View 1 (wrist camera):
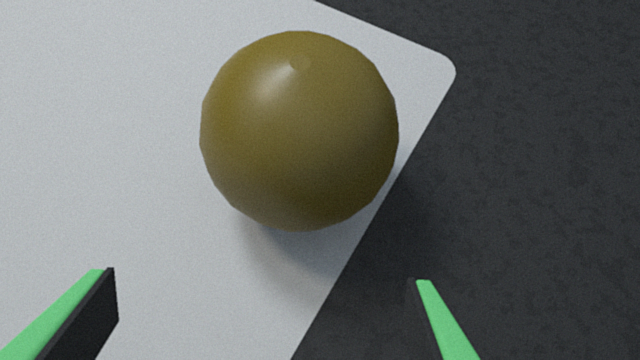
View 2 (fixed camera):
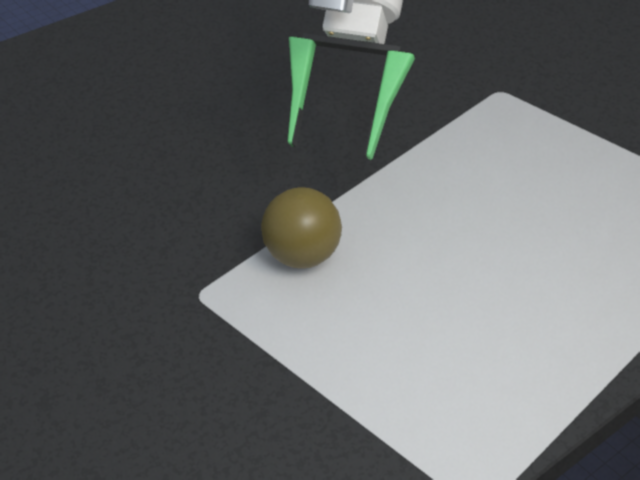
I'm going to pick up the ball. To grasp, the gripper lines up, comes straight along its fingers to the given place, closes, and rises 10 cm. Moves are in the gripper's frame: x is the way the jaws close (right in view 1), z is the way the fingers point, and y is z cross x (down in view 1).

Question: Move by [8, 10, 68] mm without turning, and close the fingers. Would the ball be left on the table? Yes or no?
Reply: Yes

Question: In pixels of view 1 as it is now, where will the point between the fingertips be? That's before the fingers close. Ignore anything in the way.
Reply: [301, 222]

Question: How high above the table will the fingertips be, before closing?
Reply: 16 mm
